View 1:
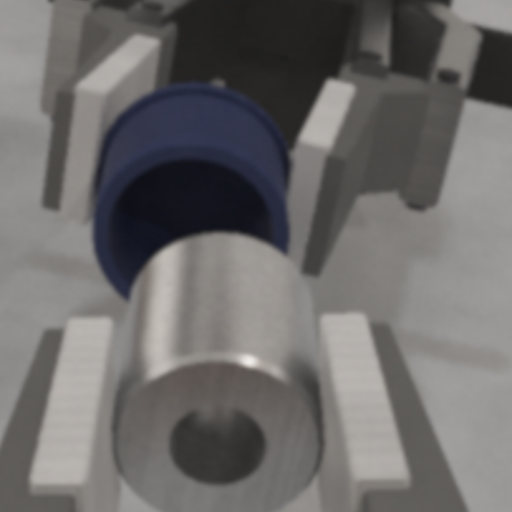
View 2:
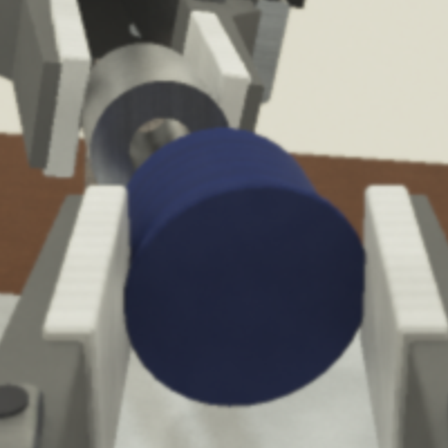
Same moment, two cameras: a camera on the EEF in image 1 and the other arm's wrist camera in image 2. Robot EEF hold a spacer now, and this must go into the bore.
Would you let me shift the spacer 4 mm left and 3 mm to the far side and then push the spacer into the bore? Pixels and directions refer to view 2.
Not yet. That move goes the wrong way. Tilt the spacer's back end 4° to the near side, pivoting on its leading end. Move the spacer 4 mm right and 3 mm to the far side. Then slide it straight in.
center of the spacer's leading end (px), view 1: (220, 315)
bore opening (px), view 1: (190, 236)
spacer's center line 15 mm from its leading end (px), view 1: (219, 380)
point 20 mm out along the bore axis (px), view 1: (187, 297)
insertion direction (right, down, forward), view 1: [0.01, -0.39, 0.92]
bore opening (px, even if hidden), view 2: (216, 220)
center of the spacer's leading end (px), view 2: (162, 150)
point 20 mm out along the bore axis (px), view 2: (193, 167)
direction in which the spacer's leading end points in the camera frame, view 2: [0.21, 0.28, -0.94]
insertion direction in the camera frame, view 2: [0.21, 0.34, -0.92]
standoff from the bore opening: 26 mm
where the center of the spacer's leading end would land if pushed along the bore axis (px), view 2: (186, 215)
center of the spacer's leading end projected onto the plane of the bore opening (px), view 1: (221, 234)
